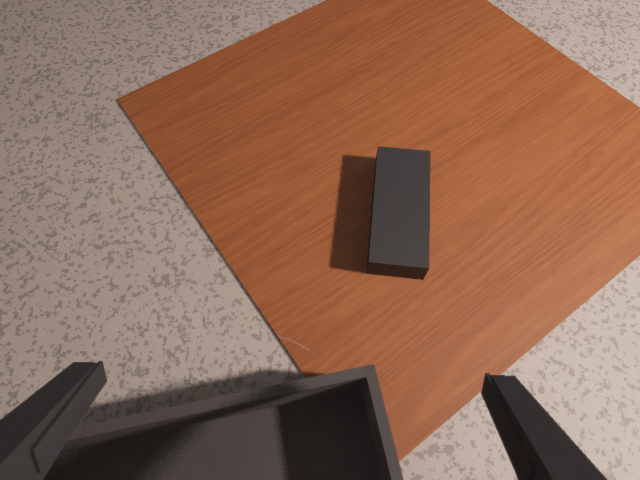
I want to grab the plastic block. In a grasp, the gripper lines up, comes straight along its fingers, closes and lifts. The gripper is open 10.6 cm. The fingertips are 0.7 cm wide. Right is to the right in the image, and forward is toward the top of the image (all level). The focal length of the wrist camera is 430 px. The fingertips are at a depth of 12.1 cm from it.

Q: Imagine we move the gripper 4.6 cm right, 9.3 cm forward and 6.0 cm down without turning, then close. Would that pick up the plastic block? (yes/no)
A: yes

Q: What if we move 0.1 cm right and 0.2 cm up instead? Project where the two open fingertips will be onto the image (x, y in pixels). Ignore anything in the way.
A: (107, 369) and (489, 382)

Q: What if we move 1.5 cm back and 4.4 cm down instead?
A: (151, 436) and (449, 446)
